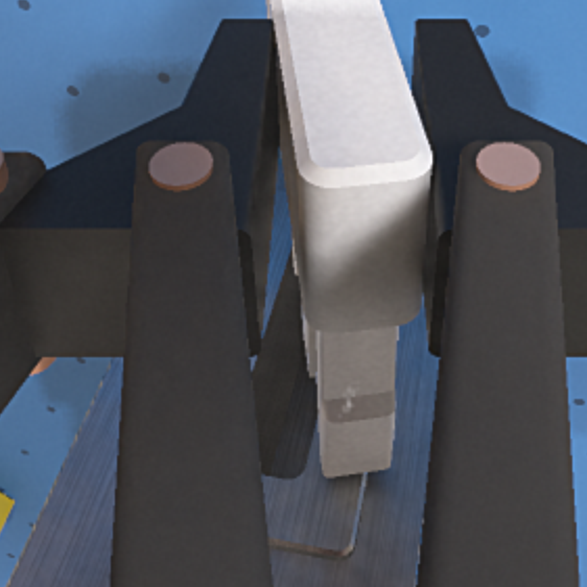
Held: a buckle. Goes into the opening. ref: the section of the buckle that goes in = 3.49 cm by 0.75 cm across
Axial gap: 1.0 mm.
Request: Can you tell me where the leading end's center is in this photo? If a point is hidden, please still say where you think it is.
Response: x=336, y=350
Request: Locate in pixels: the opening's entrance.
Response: x=299, y=337
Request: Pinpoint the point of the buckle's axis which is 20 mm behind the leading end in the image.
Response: x=335, y=236
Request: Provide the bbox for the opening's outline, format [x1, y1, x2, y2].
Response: [221, 226, 360, 482]
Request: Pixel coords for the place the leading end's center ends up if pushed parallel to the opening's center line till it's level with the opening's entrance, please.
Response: x=336, y=355
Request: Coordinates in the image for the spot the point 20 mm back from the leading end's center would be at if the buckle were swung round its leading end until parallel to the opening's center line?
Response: x=335, y=236
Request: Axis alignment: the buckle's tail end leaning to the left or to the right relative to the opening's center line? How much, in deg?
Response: 0°
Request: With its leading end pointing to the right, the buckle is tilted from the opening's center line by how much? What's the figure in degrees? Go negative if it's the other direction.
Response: 0
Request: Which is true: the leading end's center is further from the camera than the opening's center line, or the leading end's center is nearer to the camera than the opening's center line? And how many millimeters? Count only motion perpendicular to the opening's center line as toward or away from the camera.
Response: 2.9 mm nearer
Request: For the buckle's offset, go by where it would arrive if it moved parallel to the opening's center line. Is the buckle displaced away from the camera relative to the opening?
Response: No
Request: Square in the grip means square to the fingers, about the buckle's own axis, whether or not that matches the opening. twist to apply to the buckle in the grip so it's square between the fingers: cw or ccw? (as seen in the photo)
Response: cw
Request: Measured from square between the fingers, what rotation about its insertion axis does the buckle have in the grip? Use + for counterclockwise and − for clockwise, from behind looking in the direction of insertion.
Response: 9°
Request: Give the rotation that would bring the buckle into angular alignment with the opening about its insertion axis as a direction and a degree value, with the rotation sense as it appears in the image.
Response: clockwise 20 deg
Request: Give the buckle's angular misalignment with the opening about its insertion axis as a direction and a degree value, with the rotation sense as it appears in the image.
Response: anticlockwise 20 deg
